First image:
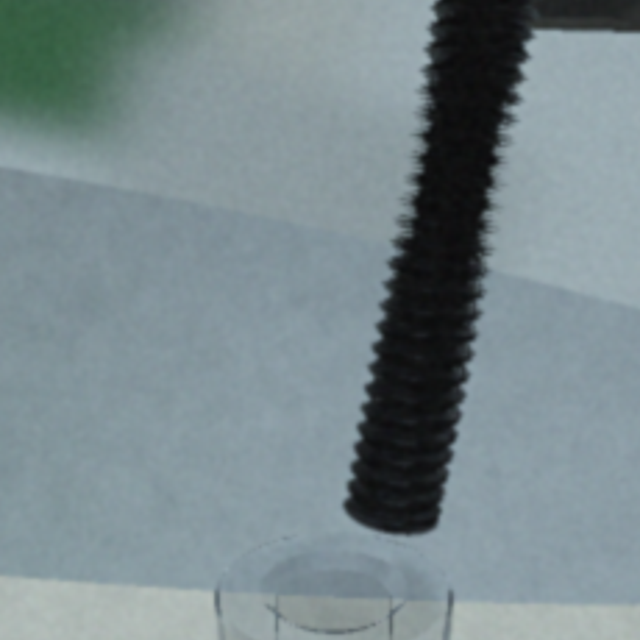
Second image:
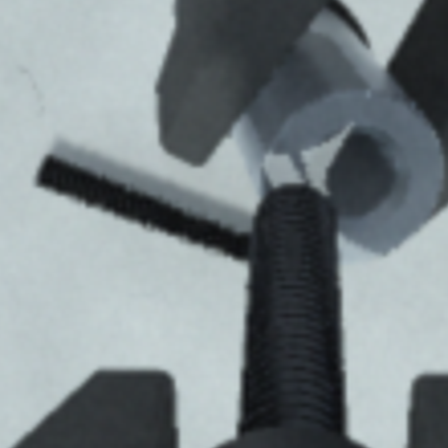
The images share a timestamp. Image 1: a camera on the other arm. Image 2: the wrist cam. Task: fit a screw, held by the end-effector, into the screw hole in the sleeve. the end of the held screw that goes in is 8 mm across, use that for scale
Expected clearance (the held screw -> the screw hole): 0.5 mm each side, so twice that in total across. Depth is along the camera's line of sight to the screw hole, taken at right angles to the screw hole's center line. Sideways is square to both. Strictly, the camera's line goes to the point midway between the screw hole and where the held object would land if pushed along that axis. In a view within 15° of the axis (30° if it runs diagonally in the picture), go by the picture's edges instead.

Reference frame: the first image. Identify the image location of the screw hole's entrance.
[333, 587]
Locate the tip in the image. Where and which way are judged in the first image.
[390, 517]
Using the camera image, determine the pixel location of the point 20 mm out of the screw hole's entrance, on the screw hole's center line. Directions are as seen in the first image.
[333, 331]
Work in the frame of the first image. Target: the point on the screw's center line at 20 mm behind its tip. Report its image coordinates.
[439, 265]
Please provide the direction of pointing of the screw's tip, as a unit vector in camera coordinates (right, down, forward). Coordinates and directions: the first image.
[-0.16, 0.94, 0.30]
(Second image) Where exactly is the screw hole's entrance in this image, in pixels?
[354, 180]
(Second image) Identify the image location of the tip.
[294, 219]
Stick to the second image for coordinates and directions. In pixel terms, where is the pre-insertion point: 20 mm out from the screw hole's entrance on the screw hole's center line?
[408, 269]
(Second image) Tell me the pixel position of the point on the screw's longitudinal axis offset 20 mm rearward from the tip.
[293, 319]
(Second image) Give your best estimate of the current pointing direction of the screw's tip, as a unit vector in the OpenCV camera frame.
[0.01, -0.31, 0.95]
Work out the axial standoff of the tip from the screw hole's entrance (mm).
3
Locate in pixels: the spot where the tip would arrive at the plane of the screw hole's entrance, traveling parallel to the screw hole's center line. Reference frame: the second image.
[288, 205]
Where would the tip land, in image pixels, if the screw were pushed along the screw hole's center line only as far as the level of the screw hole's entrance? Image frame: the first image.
[389, 553]
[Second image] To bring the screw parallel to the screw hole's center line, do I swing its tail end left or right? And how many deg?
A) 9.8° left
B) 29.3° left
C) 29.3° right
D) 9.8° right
D
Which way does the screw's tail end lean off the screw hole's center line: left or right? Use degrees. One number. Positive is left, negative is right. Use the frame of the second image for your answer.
9.8
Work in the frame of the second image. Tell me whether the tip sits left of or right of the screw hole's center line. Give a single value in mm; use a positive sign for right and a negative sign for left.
-7
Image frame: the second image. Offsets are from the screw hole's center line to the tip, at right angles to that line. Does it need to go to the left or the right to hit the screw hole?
right
